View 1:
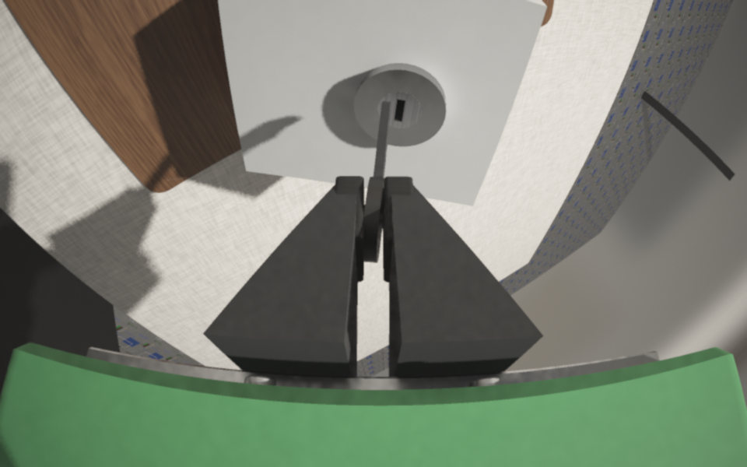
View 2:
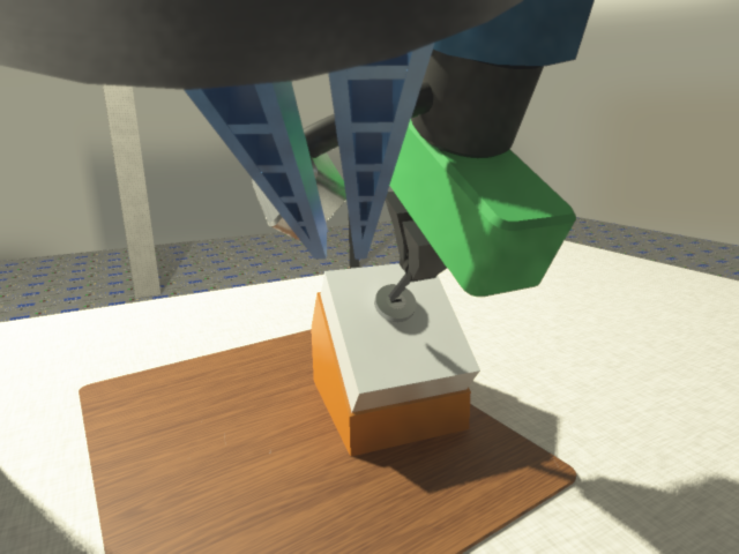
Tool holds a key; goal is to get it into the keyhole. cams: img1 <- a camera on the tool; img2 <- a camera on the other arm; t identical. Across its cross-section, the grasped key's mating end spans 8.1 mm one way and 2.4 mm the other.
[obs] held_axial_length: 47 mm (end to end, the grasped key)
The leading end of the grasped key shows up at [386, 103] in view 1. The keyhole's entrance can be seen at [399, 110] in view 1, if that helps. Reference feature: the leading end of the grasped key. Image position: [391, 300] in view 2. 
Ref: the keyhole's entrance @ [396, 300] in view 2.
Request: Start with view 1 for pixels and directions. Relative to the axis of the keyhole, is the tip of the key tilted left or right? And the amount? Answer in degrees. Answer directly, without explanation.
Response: left, 4°

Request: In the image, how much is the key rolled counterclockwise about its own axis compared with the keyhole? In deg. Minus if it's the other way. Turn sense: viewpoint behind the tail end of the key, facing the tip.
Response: 5

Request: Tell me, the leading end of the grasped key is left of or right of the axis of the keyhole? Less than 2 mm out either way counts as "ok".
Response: left

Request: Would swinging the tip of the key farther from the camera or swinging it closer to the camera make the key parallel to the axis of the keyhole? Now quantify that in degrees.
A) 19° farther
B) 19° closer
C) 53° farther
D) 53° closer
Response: A

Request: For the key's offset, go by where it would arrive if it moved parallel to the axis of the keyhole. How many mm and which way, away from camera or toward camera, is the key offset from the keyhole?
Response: 6.6 mm toward the camera.

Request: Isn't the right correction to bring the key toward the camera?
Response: No

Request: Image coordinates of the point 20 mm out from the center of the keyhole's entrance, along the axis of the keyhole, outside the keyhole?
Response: [393, 148]

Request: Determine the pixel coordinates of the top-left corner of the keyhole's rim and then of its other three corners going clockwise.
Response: [397, 99], [405, 100], [402, 121], [393, 120]

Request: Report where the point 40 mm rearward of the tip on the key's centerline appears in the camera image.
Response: [373, 232]

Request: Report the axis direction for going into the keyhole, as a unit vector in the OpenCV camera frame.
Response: [0.14, -0.78, 0.61]

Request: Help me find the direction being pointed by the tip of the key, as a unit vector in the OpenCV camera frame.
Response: [0.10, -0.94, 0.33]

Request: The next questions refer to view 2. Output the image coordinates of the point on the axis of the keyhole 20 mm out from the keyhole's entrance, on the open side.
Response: [402, 283]

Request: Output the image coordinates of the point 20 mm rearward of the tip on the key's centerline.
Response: [406, 280]

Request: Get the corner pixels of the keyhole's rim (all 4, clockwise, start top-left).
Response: [390, 300], [401, 298], [402, 301], [391, 303]

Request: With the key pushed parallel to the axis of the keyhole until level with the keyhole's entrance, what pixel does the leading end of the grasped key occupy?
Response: [388, 306]

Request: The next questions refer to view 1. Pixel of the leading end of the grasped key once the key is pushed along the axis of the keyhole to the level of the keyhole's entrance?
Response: [389, 90]

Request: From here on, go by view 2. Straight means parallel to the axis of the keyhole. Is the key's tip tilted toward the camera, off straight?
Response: Yes.
